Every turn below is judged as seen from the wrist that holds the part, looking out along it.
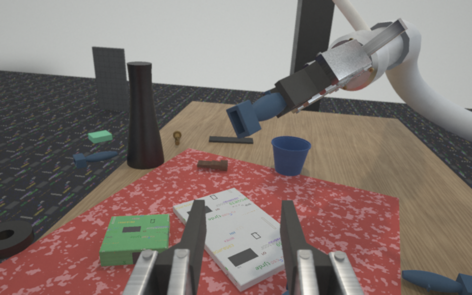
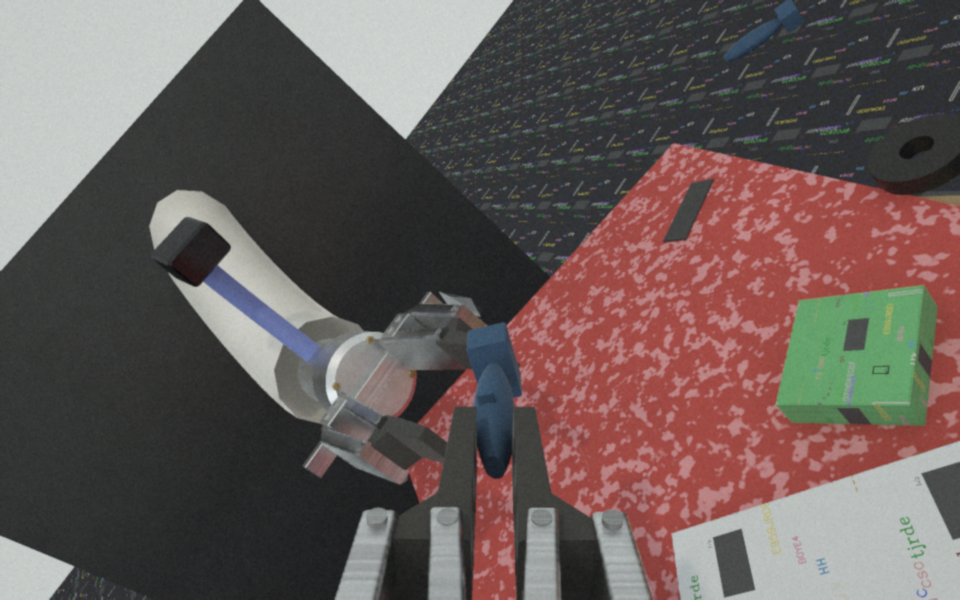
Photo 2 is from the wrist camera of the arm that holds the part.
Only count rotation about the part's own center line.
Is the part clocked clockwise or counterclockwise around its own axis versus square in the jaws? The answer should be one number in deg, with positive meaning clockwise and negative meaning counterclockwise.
-15
